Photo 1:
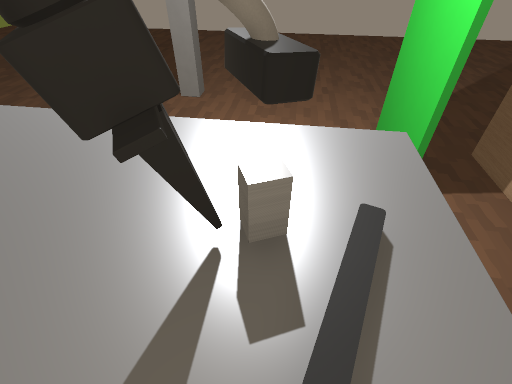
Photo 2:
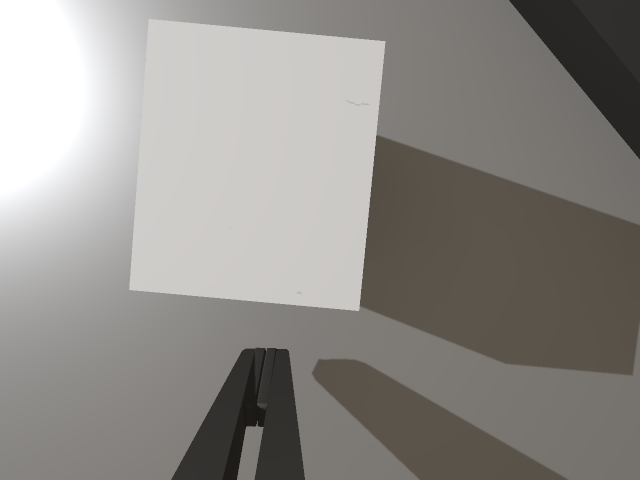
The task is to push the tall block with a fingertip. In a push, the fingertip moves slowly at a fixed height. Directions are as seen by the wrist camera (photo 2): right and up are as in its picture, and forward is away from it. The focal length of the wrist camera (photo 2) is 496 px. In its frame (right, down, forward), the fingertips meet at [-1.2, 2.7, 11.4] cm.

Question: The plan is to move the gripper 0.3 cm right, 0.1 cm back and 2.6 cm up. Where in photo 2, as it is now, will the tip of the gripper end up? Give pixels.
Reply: [277, 244]

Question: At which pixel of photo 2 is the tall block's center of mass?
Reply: [276, 182]

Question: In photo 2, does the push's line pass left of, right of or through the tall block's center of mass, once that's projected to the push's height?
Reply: Through it

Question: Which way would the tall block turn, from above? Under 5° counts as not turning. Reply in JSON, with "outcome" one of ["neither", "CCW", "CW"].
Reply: {"outcome": "neither"}

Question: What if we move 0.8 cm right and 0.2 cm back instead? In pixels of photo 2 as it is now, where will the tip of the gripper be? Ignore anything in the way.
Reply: [302, 360]

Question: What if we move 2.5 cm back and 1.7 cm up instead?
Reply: [251, 293]

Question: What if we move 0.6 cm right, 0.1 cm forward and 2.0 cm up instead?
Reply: [292, 267]

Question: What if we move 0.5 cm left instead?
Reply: [246, 355]
